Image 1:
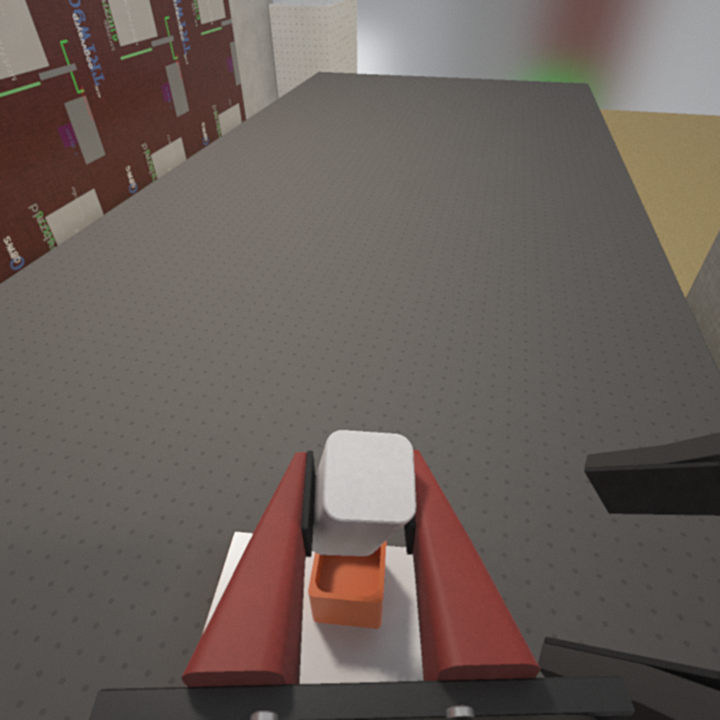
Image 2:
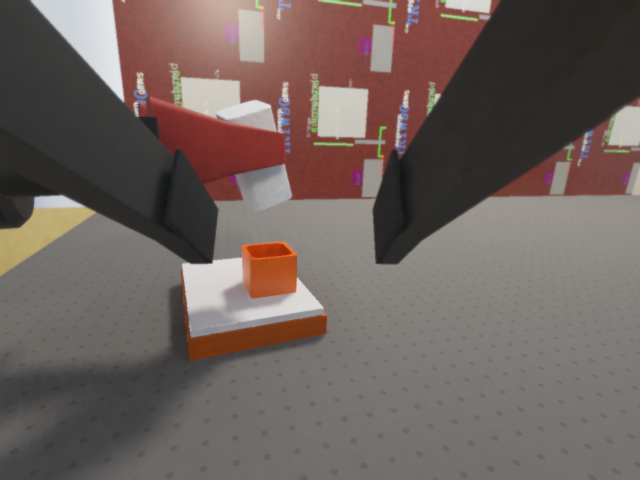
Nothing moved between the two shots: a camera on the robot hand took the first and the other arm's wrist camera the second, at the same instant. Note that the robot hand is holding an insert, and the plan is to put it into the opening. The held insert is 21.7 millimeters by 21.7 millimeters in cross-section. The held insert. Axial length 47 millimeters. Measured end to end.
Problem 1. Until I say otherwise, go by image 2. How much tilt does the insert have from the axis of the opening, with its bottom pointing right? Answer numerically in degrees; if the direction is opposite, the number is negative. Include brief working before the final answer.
Bottom at [267, 198]
30 mm back along its center line: [252, 144]
If it were straight, that would be at [266, 139]
The difference has a component of 14.5 px left
At about 2.06 px/mm, that's 14.5 / 2.06 = 7.0 mm
Its upper end leans asin(7.0 / 30) = 13° that way, so its bottom points right
Answer: 13
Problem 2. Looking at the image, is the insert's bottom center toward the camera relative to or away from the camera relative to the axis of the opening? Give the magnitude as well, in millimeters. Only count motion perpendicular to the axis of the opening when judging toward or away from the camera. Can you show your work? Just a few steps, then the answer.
Image 2: bottom at [267, 198], opening at [268, 250]
Image 1: bottom at [343, 518], opening at [349, 562]
Let g be the gap along the axis, d the offset away from image 2's camera, and s the offset to the right in image 2
s ≈ -0.3 mm
In image 2 it looks 27.3 mm out along the axis: 0.95 g + 0.32 d = 27.3
In image 1 it looks -1.2 mm across the axis (right is positive): -0.91 d + 0.4 s = -1.2
Solving: g = 28.3 mm, d = 1.2 mm
Answer: Away, 1.2 mm
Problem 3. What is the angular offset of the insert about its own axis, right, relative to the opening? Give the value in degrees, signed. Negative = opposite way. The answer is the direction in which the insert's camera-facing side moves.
7
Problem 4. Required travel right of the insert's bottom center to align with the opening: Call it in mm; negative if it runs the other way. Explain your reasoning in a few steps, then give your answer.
Bottom at [267, 198], opening at [268, 250]
Gap along the axis ≈ 28.4 mm
Pushed straight in, it lands at [268, 249]
Its miss has a component of 0.5 px left
Scale that way ≈ 1.84 px/mm
Offset = 0.5 / 1.84 = 0.3 mm
Answer: 0.3
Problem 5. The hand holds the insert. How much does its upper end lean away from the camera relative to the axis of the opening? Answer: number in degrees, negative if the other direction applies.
-16
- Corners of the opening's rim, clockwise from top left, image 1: [323, 531], [382, 536], [377, 597], [313, 591]
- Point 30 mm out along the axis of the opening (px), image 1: [346, 516]
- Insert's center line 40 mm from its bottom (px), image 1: [365, 482]
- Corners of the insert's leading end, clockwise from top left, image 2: [242, 199], [276, 185], [293, 197], [256, 213]
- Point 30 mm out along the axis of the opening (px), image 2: [268, 195]
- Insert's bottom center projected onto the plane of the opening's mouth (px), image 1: [345, 562]
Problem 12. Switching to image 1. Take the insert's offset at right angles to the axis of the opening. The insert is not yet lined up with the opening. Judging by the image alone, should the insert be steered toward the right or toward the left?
Toward the right
